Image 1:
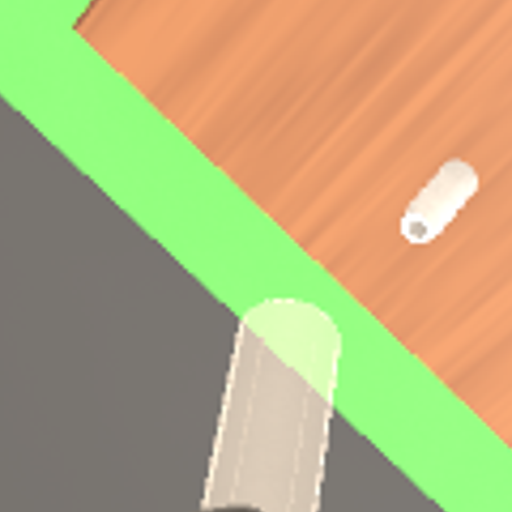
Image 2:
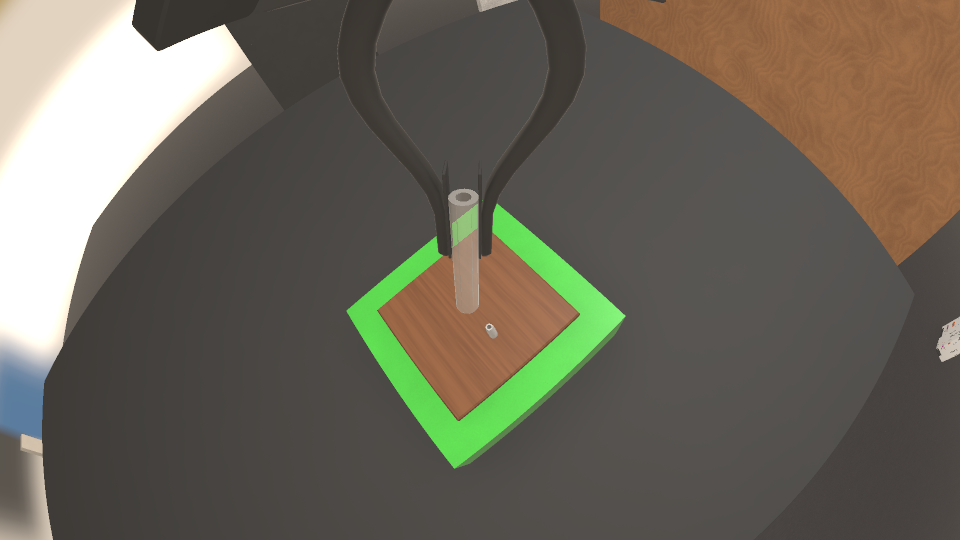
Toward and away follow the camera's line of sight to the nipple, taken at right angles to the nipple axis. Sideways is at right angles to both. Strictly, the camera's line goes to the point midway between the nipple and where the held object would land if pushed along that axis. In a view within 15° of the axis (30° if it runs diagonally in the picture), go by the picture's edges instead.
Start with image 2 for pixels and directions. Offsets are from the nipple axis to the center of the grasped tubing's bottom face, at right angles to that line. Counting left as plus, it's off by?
3.0 mm

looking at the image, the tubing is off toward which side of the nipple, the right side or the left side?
the left side

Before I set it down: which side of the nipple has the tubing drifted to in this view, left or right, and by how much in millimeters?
Left, 3.0 millimeters

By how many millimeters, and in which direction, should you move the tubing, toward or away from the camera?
2.0 mm toward the camera

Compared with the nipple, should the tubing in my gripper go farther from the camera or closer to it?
It should go closer to the camera.

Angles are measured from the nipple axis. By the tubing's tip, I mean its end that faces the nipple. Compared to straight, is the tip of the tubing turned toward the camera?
Yes

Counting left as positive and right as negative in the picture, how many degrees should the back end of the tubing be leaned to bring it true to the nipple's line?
18°
